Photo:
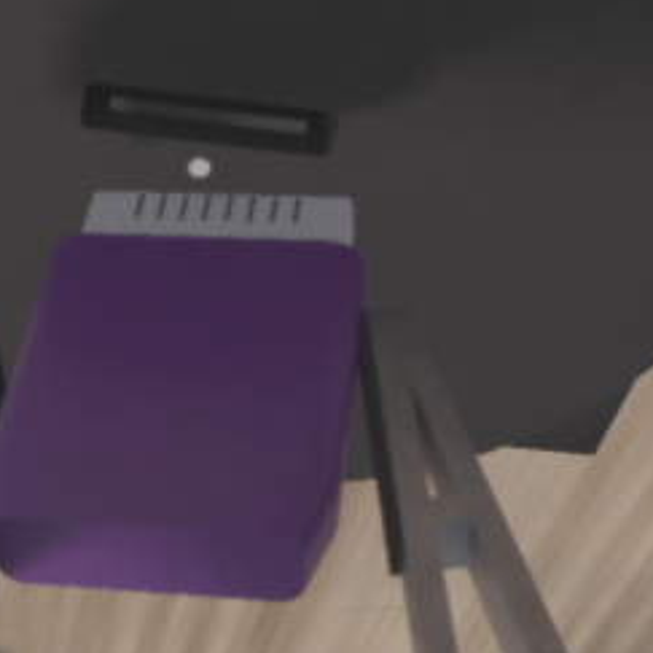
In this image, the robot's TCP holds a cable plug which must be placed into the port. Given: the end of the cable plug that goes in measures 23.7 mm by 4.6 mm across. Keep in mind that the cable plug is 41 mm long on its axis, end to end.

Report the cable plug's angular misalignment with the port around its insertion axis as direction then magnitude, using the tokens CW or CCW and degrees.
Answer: CCW 16
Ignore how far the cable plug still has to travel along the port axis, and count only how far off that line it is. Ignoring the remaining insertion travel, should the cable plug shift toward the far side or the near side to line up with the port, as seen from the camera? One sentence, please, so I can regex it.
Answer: It should shift toward the near side.
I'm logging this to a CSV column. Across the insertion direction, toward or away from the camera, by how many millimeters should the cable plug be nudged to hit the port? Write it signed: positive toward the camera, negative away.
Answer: 2.3
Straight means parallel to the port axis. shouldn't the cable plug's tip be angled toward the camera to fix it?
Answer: yes
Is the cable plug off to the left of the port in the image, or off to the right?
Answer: It's off to the right.
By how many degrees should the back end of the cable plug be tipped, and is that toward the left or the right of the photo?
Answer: 11°, toward the right.
